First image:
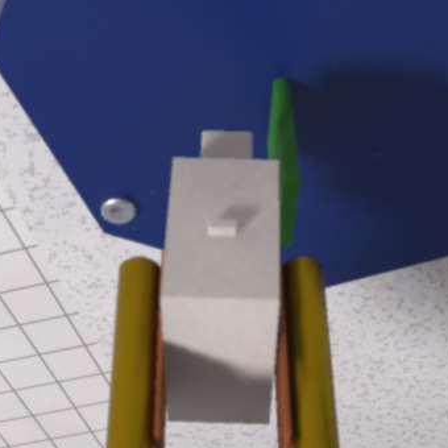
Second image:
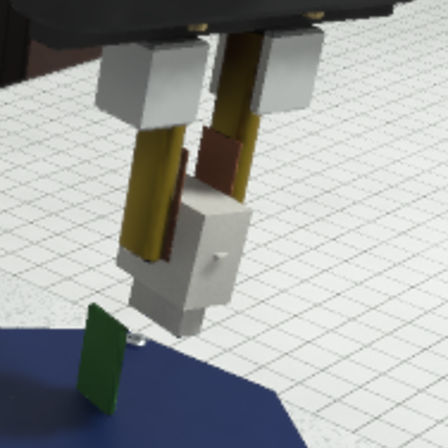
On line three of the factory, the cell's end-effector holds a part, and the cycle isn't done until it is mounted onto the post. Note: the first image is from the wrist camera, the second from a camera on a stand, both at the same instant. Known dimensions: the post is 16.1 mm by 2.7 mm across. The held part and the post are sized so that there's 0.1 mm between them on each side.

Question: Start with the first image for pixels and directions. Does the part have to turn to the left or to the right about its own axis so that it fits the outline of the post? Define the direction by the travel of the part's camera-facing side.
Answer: right
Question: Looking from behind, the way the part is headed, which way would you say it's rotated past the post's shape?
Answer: Counterclockwise.
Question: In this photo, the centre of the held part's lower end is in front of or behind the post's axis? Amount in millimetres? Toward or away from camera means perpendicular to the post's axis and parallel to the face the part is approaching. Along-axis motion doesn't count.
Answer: in front, 10.1 mm
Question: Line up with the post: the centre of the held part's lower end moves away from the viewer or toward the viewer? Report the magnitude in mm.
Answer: away, 10.1 mm
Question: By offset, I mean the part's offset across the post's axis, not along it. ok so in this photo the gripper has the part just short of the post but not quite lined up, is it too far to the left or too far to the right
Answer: too far to the left
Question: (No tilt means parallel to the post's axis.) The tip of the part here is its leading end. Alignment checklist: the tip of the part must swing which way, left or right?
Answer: left
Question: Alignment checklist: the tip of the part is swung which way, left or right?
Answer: right
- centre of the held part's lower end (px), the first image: (226, 181)
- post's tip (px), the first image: (288, 216)
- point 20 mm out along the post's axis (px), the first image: (298, 309)
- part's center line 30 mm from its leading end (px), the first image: (220, 332)
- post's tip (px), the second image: (108, 315)
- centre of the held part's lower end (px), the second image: (163, 319)
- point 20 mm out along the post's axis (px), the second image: (119, 246)
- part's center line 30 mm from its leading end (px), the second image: (187, 212)
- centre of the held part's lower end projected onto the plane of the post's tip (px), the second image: (162, 323)
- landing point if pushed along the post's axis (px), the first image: (226, 176)
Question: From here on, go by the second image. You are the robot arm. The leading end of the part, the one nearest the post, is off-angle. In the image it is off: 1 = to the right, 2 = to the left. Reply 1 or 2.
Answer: 2
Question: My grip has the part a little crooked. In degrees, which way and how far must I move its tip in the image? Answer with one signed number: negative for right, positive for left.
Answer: -3°
